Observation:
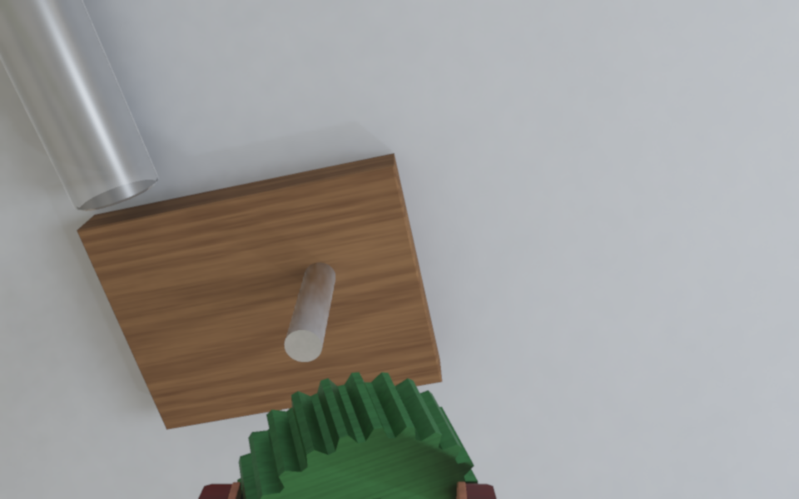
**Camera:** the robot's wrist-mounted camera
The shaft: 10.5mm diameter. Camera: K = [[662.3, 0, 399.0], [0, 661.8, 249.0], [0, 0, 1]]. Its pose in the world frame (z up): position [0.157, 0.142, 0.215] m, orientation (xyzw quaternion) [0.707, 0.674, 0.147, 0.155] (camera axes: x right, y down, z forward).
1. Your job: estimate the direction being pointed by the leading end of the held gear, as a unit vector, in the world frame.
[-0.07, -0.30, -0.95]
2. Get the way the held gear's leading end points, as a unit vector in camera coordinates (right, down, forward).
[-0.30, -0.45, 0.84]
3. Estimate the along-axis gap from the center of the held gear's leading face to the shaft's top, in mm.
44.1
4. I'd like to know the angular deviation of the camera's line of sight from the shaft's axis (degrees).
33.9
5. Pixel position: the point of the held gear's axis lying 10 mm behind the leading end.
(359, 494)
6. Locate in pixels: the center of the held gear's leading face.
(347, 459)
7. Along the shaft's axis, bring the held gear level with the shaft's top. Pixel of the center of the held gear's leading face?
(358, 348)
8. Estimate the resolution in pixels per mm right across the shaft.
3.6
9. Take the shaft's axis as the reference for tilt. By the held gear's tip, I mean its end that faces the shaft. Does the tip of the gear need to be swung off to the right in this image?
Yes.
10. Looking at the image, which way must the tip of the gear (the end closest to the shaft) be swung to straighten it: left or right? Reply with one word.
right
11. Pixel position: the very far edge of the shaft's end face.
(300, 361)
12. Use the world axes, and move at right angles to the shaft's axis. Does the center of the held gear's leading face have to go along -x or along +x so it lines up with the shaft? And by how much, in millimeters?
1.5 mm -x
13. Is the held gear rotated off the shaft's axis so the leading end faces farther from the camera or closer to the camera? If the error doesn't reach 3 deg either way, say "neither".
neither
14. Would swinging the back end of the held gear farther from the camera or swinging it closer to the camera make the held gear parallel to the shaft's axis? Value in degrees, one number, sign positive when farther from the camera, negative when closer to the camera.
0.0
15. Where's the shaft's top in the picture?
(303, 346)
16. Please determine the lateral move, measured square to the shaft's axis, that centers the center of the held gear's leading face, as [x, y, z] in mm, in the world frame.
[-1.5, -15.5, 0.0]
